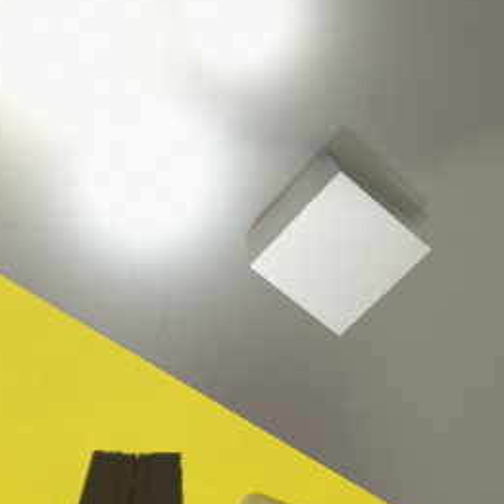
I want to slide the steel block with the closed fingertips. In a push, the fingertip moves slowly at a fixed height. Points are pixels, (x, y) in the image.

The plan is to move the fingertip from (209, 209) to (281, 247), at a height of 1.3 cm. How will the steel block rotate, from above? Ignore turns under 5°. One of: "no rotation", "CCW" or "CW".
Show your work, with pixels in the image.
In the image, it goes mostly right.
The center of mass is at (333, 242).
The push's line passes below the center of mass.
Pushing right, below the center of mass, turns it counterclockwise.
Answer: CCW
